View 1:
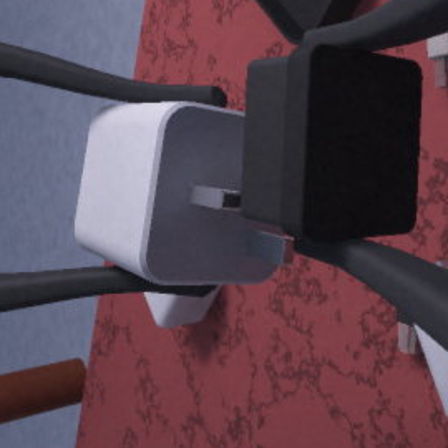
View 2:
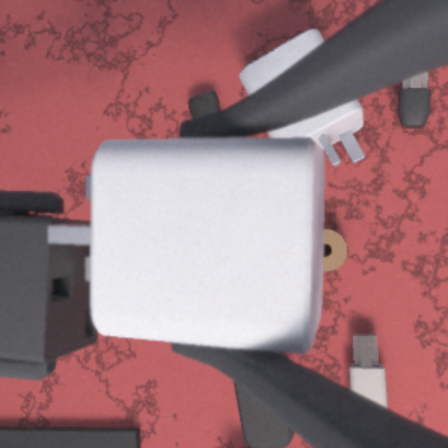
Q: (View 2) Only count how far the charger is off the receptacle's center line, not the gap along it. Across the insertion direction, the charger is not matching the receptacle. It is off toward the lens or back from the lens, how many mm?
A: Toward the lens, 8.3 mm.

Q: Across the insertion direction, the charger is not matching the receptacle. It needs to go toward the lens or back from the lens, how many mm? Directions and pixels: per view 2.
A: Back from the lens, 8.3 mm.

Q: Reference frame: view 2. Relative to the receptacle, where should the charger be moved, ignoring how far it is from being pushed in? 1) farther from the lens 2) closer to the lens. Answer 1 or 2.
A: 1

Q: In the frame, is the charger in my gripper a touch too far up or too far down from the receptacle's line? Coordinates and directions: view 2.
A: up

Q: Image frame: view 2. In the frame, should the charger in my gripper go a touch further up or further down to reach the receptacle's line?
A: down

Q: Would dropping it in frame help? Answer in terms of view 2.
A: Yes

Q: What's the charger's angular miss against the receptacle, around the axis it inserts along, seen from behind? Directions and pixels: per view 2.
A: 6 degrees counterclockwise
